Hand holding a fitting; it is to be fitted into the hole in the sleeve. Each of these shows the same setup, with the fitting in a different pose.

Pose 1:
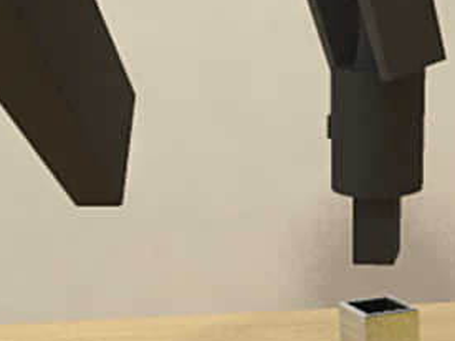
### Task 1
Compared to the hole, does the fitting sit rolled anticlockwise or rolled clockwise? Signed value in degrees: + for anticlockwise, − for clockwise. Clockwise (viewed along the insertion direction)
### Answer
-30
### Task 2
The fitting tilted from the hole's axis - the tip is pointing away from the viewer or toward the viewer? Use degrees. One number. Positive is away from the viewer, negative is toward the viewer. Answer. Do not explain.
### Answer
2
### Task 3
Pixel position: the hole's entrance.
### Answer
[377, 305]
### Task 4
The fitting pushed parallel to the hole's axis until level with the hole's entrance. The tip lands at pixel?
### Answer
[378, 302]

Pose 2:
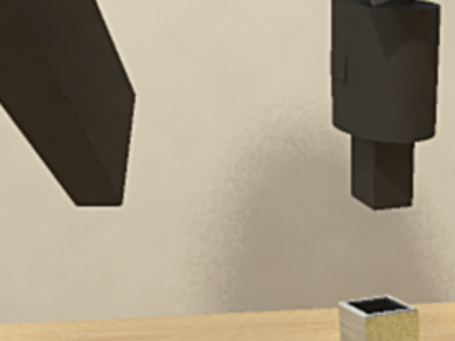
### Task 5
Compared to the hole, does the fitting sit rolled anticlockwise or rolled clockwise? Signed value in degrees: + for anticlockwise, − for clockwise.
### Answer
1
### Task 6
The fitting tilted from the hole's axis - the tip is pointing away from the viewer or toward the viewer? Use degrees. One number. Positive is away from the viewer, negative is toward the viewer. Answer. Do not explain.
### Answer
8
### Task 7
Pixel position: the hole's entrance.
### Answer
[377, 305]
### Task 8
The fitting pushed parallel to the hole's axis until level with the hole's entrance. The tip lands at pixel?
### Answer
[386, 304]

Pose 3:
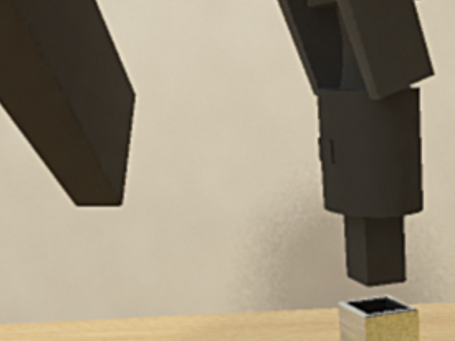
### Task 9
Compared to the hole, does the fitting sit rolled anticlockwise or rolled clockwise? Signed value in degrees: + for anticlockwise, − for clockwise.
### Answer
0
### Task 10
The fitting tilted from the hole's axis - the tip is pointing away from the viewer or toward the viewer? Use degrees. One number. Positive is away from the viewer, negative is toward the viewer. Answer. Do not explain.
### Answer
0
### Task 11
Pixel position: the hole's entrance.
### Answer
[377, 305]
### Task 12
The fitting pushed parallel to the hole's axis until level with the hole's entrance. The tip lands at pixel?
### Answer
[377, 305]

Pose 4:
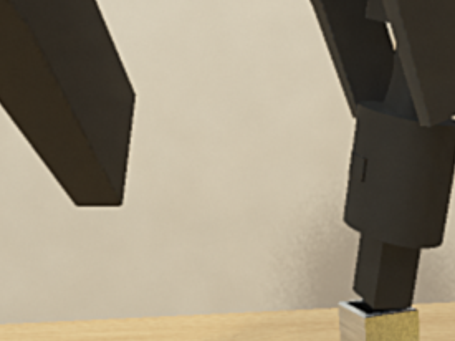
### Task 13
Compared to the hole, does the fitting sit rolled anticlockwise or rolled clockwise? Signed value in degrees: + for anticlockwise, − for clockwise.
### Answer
0
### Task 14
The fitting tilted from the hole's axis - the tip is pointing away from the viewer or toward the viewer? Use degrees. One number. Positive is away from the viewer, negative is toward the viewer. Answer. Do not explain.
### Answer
3
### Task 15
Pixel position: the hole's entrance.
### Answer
[377, 305]
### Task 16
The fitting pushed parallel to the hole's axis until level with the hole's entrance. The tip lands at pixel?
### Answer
[381, 306]

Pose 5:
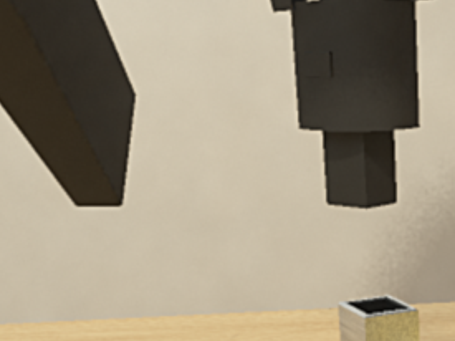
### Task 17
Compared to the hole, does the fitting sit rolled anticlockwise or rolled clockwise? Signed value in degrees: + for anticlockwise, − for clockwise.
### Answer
22
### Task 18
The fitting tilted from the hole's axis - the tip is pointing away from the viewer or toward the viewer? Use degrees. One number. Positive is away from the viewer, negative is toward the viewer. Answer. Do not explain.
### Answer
0
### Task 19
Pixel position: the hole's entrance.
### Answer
[377, 305]
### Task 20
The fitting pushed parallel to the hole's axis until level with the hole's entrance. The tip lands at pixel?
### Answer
[367, 308]

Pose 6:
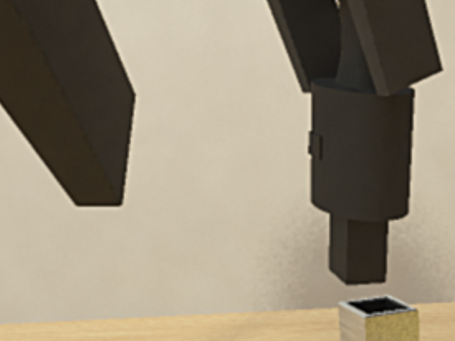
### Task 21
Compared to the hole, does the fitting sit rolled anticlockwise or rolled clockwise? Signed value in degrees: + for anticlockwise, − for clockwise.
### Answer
-3
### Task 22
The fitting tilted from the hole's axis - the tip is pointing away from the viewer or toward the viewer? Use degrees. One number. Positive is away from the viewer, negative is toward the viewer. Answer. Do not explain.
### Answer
5
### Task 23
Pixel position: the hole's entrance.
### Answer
[377, 305]
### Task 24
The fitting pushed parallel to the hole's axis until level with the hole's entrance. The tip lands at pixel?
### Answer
[358, 306]
